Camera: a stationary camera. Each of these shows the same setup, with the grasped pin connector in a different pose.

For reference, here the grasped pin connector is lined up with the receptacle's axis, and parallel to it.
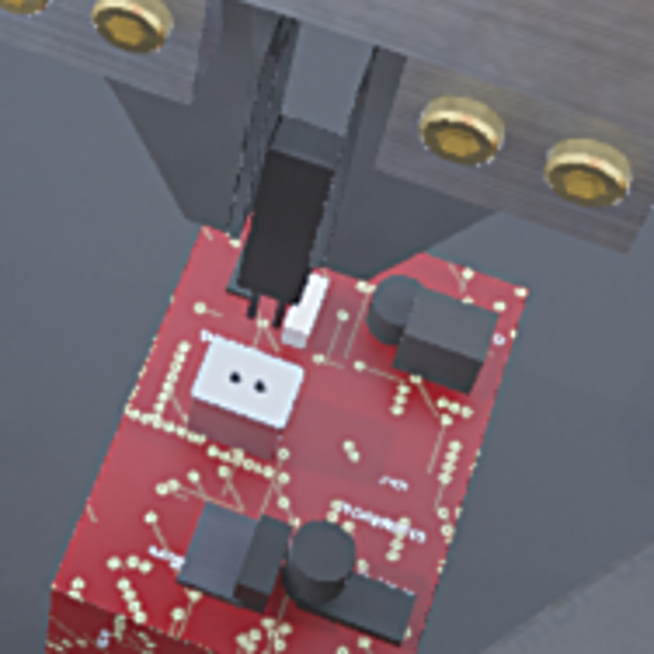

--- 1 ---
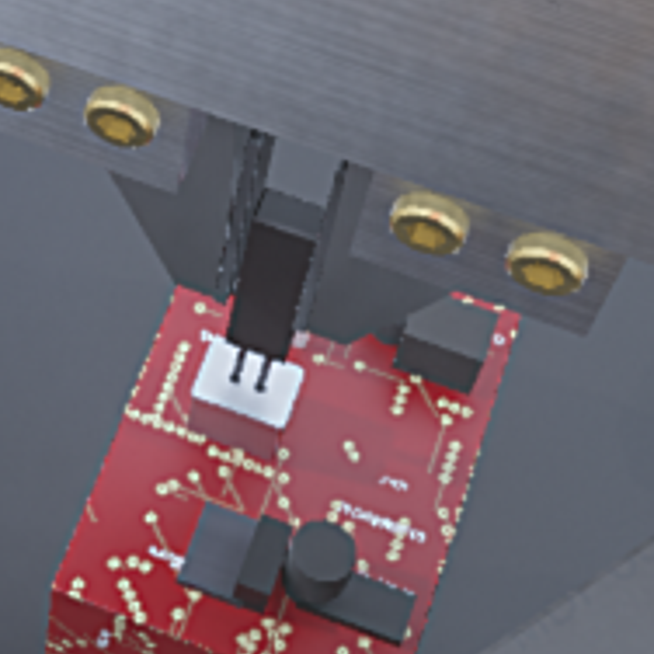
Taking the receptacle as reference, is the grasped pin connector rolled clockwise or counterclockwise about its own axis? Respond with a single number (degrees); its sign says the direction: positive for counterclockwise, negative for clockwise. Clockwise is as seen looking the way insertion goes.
0.0
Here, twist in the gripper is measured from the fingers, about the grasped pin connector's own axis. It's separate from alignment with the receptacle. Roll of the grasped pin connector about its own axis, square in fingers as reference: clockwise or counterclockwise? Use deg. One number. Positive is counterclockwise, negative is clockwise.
0.0
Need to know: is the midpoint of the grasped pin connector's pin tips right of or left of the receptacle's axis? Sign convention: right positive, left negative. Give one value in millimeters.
0.0
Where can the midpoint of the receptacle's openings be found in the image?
(248, 381)
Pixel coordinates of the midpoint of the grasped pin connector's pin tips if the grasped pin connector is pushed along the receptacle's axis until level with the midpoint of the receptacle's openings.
(248, 382)
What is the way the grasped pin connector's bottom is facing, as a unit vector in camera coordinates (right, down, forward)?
[-0.02, 0.54, 0.84]
